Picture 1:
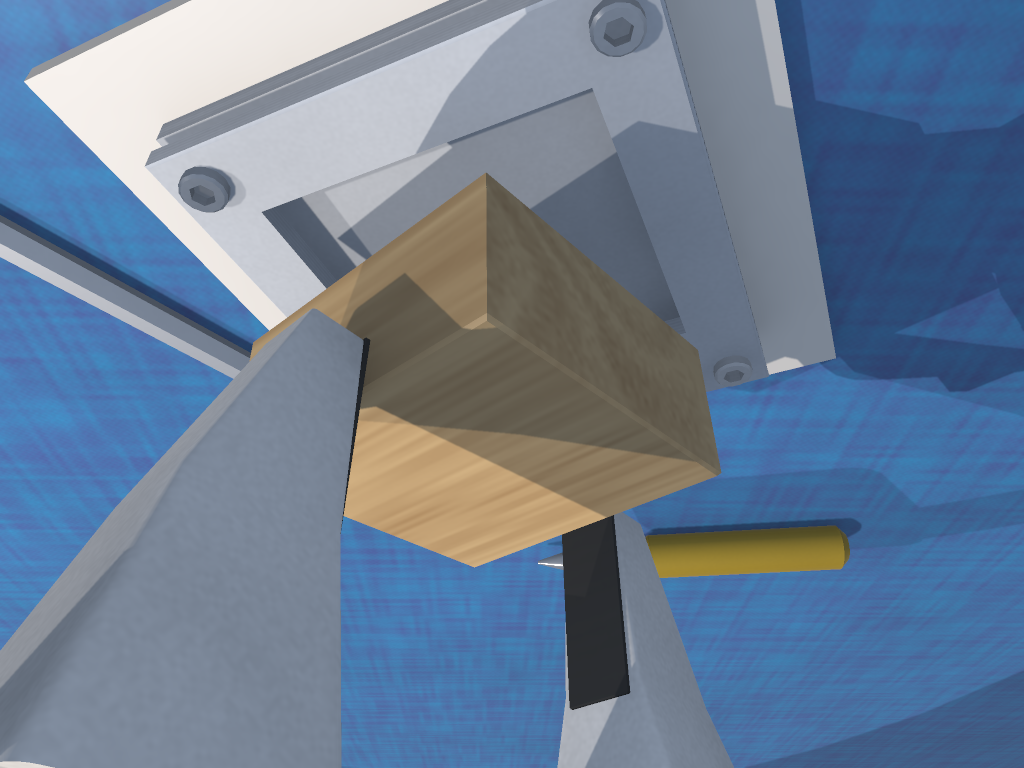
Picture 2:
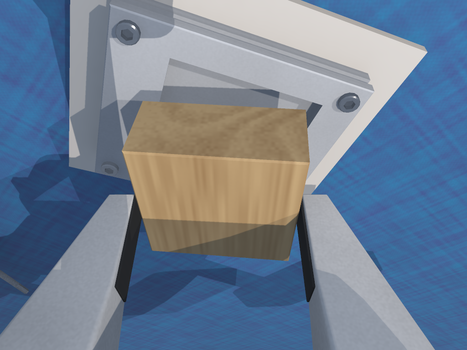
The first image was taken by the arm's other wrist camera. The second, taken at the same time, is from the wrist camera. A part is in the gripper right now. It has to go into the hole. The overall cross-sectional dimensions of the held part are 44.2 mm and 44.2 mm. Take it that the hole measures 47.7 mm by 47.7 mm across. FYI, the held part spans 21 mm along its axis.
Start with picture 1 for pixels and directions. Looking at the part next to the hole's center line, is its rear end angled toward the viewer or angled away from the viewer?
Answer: Away
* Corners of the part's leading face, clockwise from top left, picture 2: [145, 101], [303, 109], [286, 208], [165, 200]
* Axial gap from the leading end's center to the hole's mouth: 12 mm
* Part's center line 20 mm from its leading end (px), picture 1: [479, 468]
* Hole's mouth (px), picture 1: [491, 277]
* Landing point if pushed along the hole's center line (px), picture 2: [226, 134]
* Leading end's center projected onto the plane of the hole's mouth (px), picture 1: [480, 281]
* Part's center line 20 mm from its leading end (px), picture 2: [217, 212]
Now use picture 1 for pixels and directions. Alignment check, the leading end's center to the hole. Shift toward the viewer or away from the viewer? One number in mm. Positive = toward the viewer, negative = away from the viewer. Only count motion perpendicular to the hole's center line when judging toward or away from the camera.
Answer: 1
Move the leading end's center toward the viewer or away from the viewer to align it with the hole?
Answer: Toward
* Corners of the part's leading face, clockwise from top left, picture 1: [258, 339], [485, 174], [693, 347], [474, 452]
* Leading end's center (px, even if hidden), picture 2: [224, 161]
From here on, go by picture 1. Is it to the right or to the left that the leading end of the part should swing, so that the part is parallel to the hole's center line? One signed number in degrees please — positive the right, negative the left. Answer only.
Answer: 1
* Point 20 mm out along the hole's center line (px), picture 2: [222, 183]
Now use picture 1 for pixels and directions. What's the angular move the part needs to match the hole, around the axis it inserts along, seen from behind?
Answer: 19 degrees clockwise
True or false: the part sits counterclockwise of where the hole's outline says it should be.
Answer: True.
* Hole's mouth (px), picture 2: [225, 138]
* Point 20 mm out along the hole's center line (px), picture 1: [490, 382]
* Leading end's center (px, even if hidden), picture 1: [479, 343]
